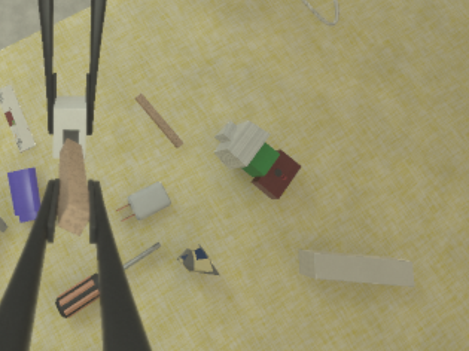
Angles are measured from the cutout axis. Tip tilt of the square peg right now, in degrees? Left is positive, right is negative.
+2°
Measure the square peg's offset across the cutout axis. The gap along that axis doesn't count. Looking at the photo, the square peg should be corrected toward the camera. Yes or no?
Yes
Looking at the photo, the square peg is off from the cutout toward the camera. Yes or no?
No
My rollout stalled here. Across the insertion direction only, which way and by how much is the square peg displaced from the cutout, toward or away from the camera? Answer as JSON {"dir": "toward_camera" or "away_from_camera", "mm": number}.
{"dir": "away_from_camera", "mm": 1.4}
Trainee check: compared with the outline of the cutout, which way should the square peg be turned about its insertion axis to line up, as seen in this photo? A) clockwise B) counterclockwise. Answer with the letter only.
B
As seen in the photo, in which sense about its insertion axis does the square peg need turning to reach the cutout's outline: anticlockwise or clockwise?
anticlockwise
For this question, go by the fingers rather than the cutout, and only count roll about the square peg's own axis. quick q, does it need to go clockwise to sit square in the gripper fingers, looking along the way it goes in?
no
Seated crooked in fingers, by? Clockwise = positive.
+27°
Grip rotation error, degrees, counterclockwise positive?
-27°
